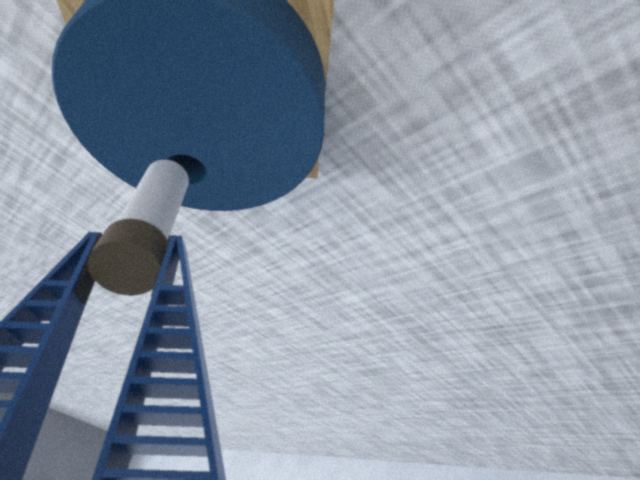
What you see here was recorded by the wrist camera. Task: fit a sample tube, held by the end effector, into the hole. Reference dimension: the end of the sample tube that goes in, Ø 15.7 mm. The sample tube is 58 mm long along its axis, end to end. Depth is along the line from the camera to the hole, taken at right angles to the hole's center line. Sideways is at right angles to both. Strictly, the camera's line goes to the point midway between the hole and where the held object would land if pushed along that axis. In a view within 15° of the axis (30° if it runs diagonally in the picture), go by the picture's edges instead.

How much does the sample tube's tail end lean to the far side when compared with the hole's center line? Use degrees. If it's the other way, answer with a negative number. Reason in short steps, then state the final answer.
If it were straight, the sample tube would be seen about 48° from end-on
It's seen about 28° from end-on
Its tail end leans 48 - 28 = 20° to the near side, so its tip points to the far side
Final answer: -20
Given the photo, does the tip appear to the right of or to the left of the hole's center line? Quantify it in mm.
5.8 mm left
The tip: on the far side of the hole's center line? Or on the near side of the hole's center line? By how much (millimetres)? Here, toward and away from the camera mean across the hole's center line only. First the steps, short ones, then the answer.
Tip at (168, 177), hole at (186, 169)
Gap along the axis ≈ 21.0 mm
Pushed straight in, it lands at (180, 141)
Its miss has a component of 24.1 px to the near side
Scale that way ≈ 1.64 px/mm
Offset = 24.1 / 1.64 = 14.7 mm
Final answer: 14.7 mm to the near side
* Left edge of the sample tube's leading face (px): (149, 171)
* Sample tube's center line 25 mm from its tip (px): (153, 209)
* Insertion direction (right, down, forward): [0.02, -0.80, 0.60]
